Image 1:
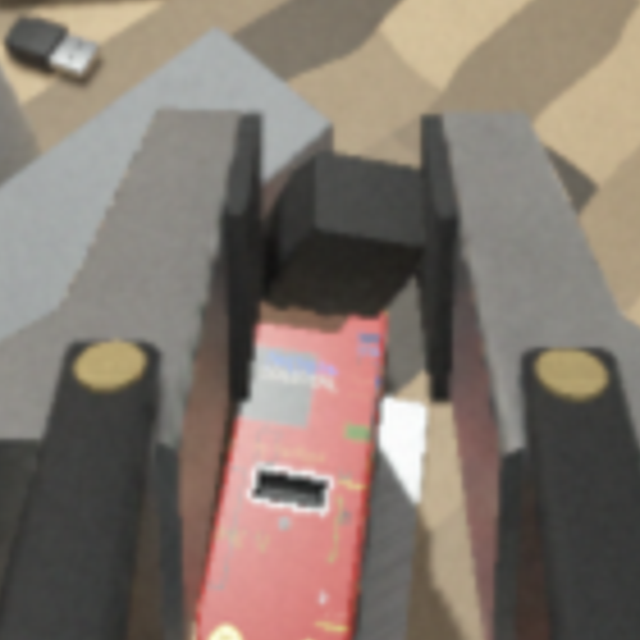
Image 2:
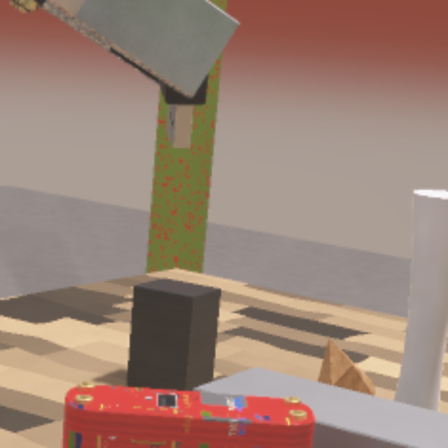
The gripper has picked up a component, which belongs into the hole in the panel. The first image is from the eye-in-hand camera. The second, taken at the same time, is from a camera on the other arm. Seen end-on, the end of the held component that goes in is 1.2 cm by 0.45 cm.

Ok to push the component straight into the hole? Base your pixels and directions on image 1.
No. Tilt the component's tail end 17 degrees to the left and 5 degrees away from the viewer, pivoting on its tip. Twist it 8 degrees clockwise, as seen from its tail end. Shift the component 2 mm to the left and 3 mm away from the viewer. Then push it straight in.
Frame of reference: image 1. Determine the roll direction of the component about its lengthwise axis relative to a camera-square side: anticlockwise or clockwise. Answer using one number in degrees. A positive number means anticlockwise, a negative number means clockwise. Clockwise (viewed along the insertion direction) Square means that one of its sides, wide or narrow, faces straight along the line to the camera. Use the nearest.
32
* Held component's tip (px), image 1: [291, 310]
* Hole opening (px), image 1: [290, 488]
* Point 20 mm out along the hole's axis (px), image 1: [287, 444]
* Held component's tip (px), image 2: [178, 139]
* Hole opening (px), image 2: [167, 400]
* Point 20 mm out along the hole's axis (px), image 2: [172, 332]
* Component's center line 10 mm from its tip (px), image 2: [181, 103]
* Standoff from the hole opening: 73 mm
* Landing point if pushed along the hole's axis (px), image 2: [156, 402]
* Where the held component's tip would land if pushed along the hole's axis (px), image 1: [302, 510]
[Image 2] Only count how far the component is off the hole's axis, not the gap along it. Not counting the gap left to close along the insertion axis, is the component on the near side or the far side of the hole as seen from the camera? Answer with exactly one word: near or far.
near
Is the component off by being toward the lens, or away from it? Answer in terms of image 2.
Toward the lens, 3 mm.
